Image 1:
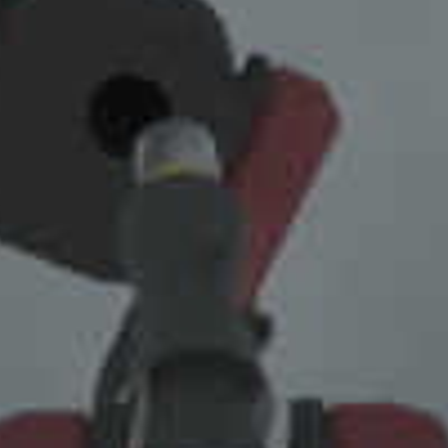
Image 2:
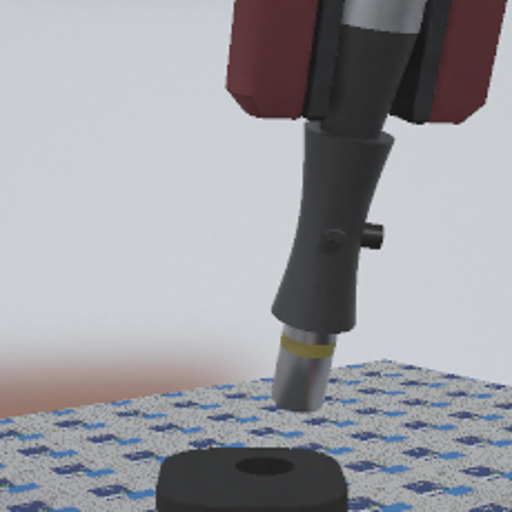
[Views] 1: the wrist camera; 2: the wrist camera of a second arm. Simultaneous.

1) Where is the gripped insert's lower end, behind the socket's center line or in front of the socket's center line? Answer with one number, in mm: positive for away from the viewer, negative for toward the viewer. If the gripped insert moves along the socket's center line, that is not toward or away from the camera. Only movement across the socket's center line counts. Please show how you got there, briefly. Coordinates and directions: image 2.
Image 2: leading end at (296, 400), socket at (265, 465)
Image 1: leading end at (174, 151), socket at (129, 117)
Let g be the gap along the axis, d the offset away from image 2's camera, and s the offset to the right in image 2
s ≈ 3.3 mm
In image 2 it looks 6.8 mm out along the axis: 0.96 g + 0.29 d = 6.8
In image 1 it looks 2.3 mm out along the axis: 0.23 g - 0.89 d + 0.39 s = 2.3
Solving: g = 6.9 mm, d = 0.6 mm
Answer: +0.6

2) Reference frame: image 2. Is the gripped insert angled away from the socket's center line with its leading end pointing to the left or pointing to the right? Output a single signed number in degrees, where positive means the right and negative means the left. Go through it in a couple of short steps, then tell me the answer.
Leading end at (296, 400)
30 mm back along its center line: (352, 115)
If it were straight, that would be at (300, 106)
The difference has a component of 48.9 px to the right
At about 10.47 px/mm, that's 48.9 / 10.47 = 4.7 mm
Its back end leans asin(4.7 / 30) = 9° that way, so its leading end points to the left
Answer: -9

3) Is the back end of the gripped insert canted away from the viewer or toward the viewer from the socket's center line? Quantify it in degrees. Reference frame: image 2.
Toward, 14°
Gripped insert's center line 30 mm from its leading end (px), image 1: (201, 429)
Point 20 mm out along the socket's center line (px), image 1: (126, 190)
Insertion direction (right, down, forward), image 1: [-0.02, -0.15, 0.99]
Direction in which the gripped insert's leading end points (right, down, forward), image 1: [-0.05, -0.42, 0.90]
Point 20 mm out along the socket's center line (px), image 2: (266, 276)
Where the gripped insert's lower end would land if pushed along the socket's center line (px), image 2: (295, 464)
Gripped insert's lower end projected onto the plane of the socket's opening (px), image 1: (173, 128)

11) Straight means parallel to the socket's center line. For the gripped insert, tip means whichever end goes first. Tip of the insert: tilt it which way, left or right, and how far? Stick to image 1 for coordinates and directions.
2° to the right

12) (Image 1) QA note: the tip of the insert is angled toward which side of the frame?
Left
